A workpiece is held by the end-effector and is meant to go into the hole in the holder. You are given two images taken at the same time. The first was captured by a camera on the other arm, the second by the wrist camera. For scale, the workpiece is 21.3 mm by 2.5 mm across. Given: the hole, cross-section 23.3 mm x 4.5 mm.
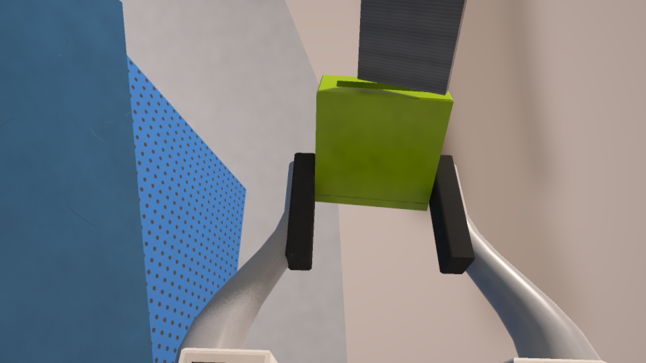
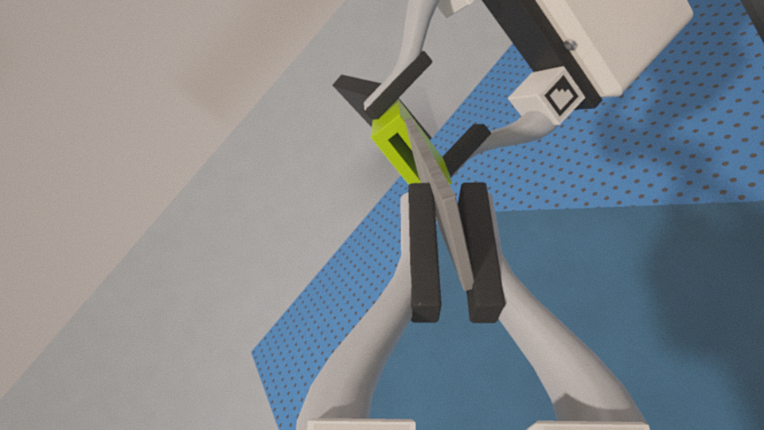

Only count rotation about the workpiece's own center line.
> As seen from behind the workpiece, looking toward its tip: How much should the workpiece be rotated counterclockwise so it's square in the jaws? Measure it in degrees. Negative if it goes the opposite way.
-14
